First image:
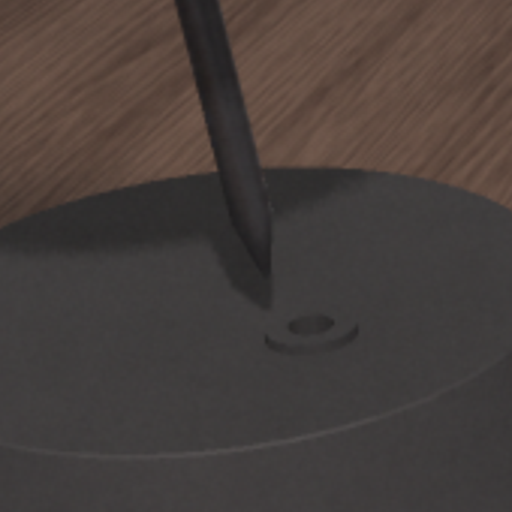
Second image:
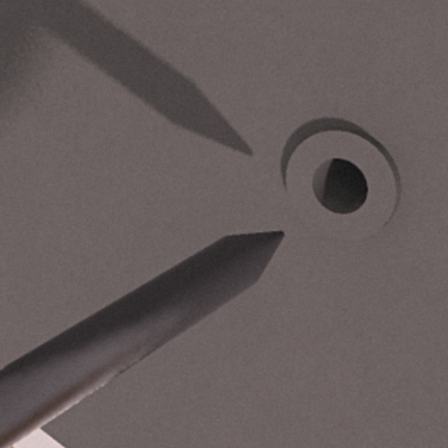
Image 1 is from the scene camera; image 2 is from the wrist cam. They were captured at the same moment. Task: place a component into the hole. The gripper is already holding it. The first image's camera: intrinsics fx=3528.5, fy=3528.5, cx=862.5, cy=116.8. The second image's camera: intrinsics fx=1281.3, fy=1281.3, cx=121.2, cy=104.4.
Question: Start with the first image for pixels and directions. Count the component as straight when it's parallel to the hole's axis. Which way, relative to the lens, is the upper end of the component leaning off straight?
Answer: Away from the lens

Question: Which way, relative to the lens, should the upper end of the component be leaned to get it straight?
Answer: Toward the lens

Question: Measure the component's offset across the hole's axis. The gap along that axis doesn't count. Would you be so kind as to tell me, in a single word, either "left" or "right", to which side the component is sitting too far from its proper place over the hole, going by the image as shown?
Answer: left

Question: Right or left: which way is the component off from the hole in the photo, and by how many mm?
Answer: Left, 4 mm

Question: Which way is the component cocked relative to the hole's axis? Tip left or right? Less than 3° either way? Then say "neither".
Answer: Right

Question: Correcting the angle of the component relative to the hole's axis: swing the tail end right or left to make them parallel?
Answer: Right
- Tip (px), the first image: [267, 277]
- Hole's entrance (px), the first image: [310, 325]
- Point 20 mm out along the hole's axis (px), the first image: [291, 155]
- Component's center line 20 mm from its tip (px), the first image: [222, 102]
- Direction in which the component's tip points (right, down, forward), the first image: [0.18, 0.94, 0.30]
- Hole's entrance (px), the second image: [339, 186]
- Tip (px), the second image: [281, 234]
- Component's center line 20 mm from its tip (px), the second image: [137, 324]
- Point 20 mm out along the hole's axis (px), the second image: [247, 266]
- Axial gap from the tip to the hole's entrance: 6 mm
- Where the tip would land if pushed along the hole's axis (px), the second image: [307, 212]
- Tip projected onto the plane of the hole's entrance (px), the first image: [273, 327]
